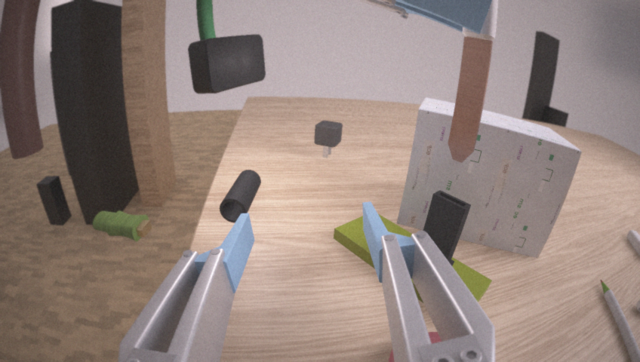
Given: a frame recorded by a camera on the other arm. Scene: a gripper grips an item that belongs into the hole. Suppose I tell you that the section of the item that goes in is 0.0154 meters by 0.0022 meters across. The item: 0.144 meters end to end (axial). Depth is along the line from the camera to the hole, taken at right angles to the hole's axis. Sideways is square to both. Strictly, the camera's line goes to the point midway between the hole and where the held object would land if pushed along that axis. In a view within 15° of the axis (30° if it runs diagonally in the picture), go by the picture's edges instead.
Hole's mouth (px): (452, 199)
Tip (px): (457, 161)
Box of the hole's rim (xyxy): [438, 192, 466, 206]
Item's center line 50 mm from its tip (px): (474, 70)
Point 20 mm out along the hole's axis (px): (461, 166)
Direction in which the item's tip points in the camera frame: [-0.06, 0.91, 0.42]
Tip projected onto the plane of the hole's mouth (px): (448, 195)
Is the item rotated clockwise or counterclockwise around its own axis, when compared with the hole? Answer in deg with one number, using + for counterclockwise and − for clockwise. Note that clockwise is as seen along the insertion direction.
+0.5
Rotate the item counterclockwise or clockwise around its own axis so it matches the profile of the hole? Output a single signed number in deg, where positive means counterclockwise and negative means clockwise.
-0.5
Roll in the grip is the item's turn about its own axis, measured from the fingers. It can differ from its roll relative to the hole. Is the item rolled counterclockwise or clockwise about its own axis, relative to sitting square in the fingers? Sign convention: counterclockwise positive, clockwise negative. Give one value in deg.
-22.3
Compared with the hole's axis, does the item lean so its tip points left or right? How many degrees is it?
Right, 0.3 degrees
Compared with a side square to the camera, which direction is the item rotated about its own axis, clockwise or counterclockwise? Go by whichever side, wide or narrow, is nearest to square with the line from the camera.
Clockwise
